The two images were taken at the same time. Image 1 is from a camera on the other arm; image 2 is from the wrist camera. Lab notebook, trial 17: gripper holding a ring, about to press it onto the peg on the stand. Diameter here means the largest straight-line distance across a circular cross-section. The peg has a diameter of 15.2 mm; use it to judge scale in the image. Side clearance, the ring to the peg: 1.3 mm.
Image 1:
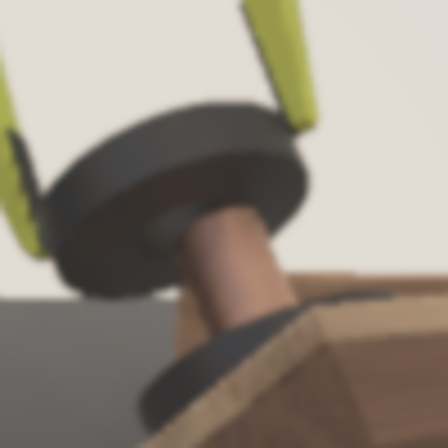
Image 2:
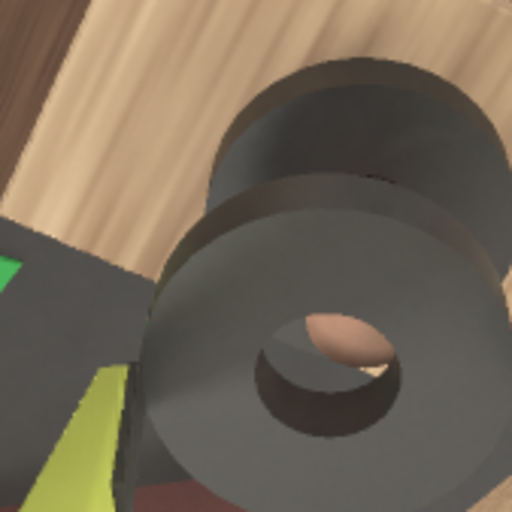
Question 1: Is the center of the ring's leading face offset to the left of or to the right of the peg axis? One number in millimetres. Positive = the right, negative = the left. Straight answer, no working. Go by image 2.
-4.7
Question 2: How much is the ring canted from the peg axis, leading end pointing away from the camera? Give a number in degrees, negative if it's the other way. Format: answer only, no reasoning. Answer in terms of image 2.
2
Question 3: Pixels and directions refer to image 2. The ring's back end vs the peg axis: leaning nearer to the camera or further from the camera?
Nearer
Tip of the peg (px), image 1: (215, 233)
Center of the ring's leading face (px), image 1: (184, 230)
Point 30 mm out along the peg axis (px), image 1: (151, 85)
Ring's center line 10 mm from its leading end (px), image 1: (163, 181)
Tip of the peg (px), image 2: (365, 319)
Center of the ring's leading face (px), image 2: (329, 334)
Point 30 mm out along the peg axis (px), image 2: (371, 466)
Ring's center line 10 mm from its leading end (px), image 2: (327, 376)
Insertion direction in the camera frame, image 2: [0.02, -0.47, 0.88]
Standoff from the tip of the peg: 3.1 mm
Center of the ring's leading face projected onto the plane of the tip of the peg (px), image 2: (329, 321)
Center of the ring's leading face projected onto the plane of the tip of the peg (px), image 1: (191, 246)
